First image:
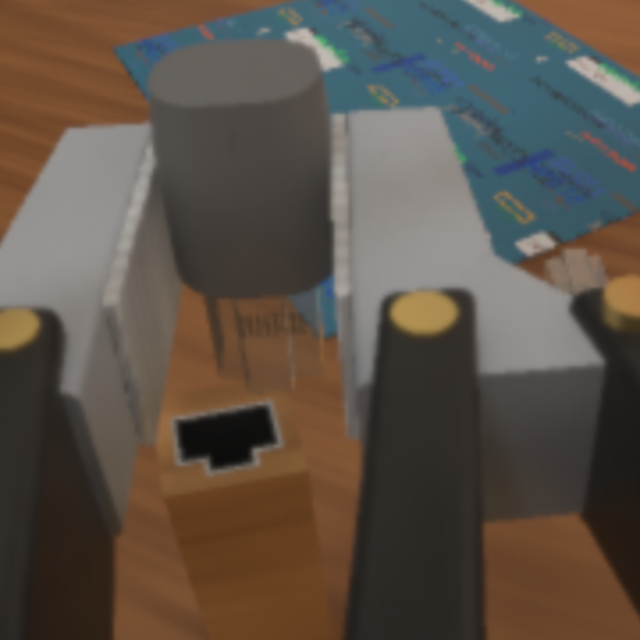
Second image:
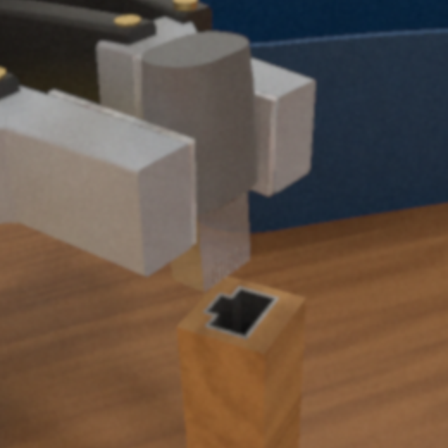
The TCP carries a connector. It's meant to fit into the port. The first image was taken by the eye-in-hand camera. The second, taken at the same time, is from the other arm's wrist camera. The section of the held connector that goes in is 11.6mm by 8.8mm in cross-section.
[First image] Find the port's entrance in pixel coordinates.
[225, 432]

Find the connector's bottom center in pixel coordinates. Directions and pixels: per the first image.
[273, 359]

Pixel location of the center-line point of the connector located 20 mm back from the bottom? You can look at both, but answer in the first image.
[253, 222]

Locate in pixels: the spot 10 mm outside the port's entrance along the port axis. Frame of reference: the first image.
[213, 376]

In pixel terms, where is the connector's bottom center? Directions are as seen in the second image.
[212, 270]

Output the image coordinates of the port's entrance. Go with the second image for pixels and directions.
[242, 311]

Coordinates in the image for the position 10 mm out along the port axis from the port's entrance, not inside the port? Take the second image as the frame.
[241, 265]

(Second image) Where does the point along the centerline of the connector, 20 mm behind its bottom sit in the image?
[203, 159]

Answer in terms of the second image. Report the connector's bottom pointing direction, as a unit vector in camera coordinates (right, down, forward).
[0.04, 0.74, 0.67]

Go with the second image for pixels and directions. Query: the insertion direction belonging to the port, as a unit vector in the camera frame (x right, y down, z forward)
[0.01, 0.73, 0.69]

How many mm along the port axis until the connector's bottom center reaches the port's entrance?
13 mm

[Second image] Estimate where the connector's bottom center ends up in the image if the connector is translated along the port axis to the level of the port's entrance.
[214, 331]

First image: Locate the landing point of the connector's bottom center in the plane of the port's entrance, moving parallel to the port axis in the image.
[284, 432]

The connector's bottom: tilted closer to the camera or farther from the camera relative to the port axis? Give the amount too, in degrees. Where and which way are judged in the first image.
2 degrees farther

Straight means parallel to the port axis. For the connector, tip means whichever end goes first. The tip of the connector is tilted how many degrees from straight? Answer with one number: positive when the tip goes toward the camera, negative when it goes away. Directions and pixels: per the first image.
-2°

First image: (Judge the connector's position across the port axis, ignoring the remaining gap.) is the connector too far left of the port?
no

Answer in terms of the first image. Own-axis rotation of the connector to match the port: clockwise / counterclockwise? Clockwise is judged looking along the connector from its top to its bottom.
counterclockwise

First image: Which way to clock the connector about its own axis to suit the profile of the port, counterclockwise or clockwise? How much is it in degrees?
12 degrees counterclockwise
